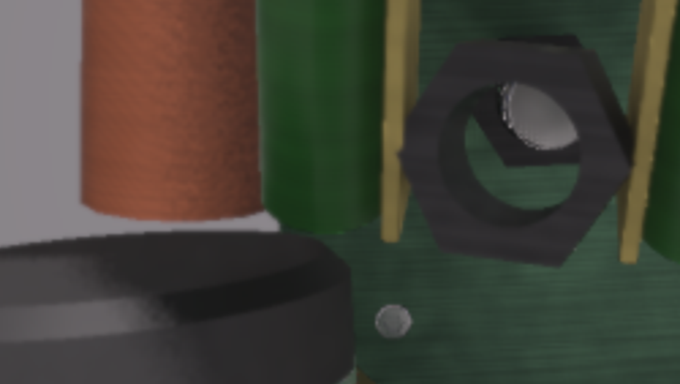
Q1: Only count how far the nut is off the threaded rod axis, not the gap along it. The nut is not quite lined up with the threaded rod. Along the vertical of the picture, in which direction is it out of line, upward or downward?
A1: Downward
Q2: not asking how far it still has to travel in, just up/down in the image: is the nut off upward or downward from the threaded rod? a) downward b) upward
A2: a
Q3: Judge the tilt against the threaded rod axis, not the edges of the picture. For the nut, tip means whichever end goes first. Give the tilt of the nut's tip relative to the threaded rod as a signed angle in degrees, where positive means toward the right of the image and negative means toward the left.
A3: +15.3°
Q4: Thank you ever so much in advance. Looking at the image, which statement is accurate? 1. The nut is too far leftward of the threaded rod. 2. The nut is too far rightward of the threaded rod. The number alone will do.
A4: 1
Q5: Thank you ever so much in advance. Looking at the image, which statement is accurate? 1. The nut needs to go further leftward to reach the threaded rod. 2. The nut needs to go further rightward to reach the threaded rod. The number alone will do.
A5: 2
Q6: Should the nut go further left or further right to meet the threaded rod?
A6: right
